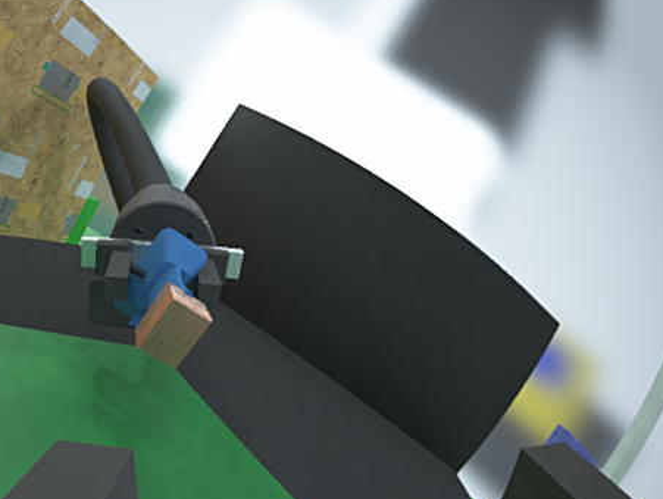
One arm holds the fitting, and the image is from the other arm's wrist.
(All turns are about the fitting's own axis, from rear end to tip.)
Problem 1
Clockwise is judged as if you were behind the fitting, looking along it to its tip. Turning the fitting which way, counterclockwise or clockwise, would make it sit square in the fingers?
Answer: Clockwise

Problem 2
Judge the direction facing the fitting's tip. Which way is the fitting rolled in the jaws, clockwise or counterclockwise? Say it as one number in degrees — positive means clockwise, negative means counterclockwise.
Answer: 29

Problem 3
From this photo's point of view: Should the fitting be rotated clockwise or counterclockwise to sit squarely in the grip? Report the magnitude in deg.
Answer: Counterclockwise, 29°
